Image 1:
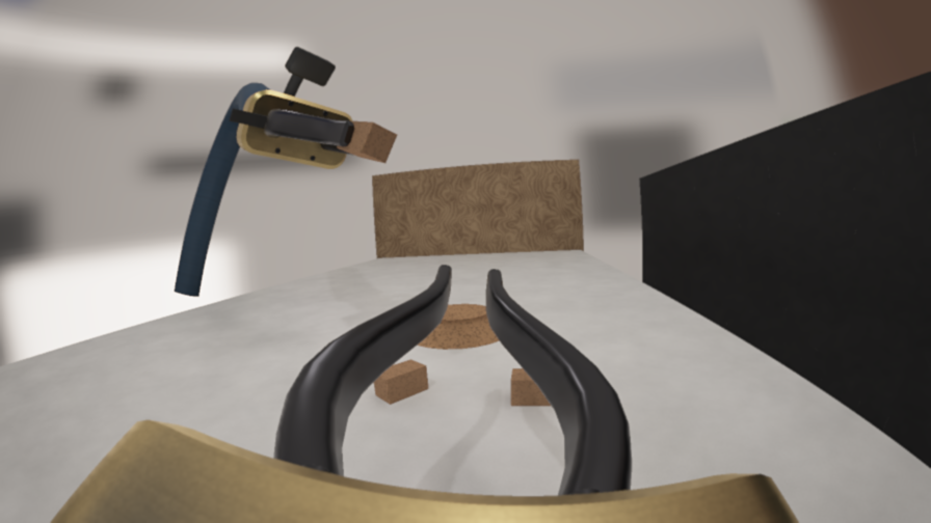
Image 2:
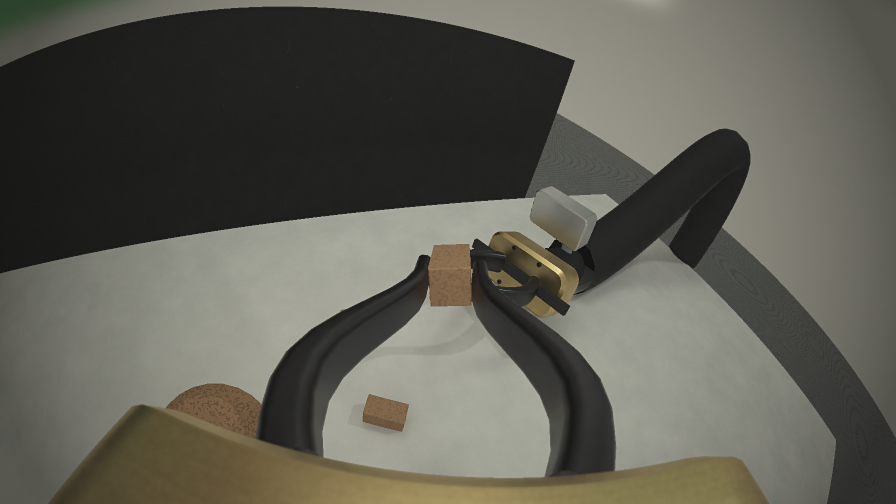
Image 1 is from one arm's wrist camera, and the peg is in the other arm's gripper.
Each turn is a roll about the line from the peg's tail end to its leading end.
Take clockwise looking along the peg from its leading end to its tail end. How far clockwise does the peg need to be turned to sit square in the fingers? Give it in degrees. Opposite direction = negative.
-7
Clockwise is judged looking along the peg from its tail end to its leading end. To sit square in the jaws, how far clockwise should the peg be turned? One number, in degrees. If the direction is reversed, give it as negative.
7
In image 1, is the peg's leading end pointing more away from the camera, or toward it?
toward
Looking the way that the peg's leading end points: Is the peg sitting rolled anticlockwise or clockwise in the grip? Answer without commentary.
anticlockwise
